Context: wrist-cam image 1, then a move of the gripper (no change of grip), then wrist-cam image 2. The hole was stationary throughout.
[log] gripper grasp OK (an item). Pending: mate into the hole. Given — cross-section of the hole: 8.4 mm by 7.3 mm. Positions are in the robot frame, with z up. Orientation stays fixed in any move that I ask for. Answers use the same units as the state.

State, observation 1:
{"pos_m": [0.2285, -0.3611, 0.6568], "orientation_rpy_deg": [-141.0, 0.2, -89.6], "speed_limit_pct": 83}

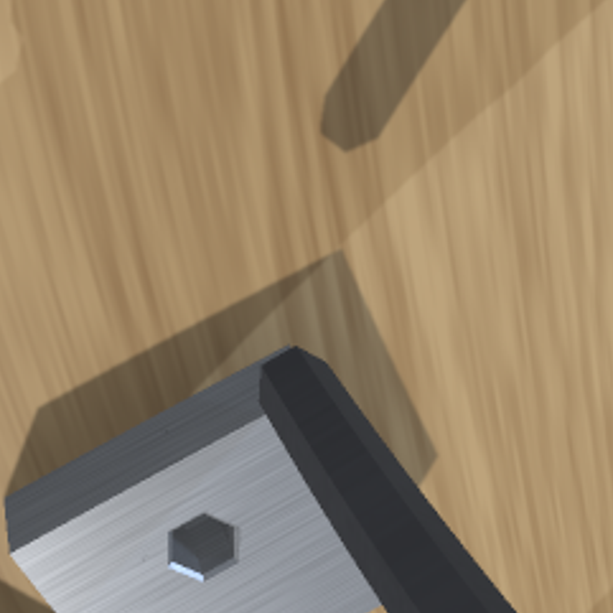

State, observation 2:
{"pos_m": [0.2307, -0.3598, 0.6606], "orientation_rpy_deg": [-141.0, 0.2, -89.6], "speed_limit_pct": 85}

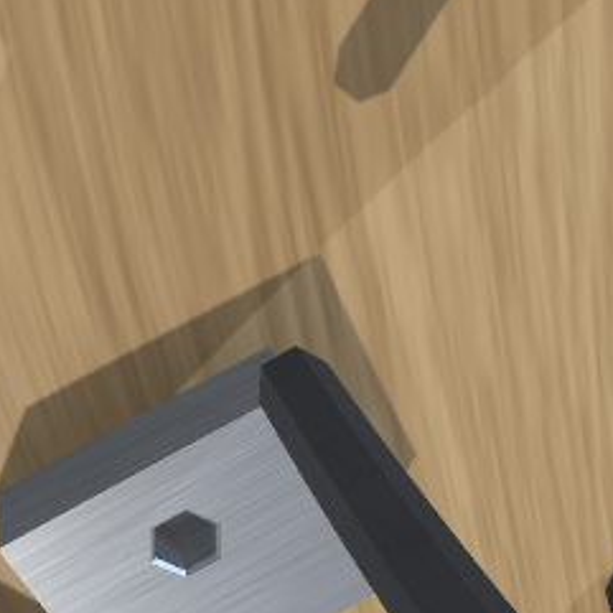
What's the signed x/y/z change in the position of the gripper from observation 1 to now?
[0.0022, 0.0013, 0.0038]
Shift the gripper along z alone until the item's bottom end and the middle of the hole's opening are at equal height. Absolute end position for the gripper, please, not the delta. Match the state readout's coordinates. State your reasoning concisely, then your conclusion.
Now at [0.2307, -0.3598, 0.6606]
Move by [0.0000, 0.0000, -0.0116]
x: 0.2307 + 0.0000 = 0.2307
y: -0.3598 + 0.0000 = -0.3598
z: 0.6606 - 0.0116 = 0.6490
Answer: [0.2307, -0.3598, 0.6490]
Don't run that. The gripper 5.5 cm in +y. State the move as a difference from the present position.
[0.0000, 0.0550, 0.0000]
